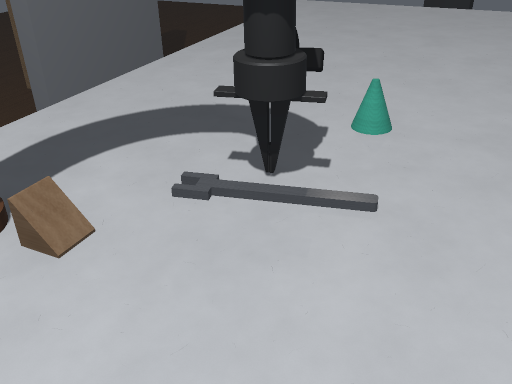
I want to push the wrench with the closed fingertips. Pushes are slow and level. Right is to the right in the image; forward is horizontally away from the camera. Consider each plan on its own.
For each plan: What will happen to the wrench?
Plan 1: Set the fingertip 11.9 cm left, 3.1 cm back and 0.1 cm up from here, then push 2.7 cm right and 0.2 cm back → It slides along with almost no turn.
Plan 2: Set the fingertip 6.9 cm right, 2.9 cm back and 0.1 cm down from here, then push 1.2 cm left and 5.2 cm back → It slides, and turns clockwise by about 15° (seen from above).
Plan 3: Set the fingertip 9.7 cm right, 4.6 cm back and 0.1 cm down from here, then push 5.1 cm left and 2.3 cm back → It slides, and turns clockwise by about 10° (seen from above).
